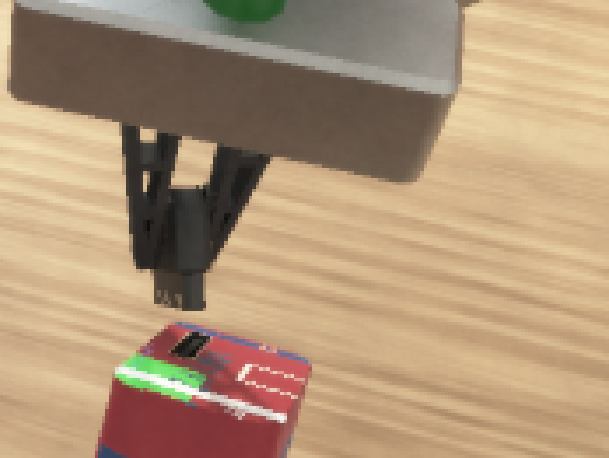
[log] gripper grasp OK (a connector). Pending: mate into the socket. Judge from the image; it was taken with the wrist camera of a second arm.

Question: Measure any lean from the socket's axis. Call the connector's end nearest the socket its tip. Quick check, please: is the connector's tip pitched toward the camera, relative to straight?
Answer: Yes
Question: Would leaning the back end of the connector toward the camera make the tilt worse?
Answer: No
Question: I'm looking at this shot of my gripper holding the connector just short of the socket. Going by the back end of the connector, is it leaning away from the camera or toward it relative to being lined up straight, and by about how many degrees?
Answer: Away from the camera, 7°
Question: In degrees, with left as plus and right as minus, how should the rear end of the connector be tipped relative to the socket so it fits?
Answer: -18°
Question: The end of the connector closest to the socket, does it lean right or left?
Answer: It leans right.
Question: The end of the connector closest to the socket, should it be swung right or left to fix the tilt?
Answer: It should be swung left.
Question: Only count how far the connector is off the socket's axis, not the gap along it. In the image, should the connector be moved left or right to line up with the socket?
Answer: Right
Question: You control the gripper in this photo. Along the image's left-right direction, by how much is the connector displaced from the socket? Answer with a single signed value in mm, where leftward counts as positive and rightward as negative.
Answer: +5.5 mm
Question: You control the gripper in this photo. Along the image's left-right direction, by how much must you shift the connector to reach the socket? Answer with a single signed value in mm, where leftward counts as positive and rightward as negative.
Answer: -5.5 mm
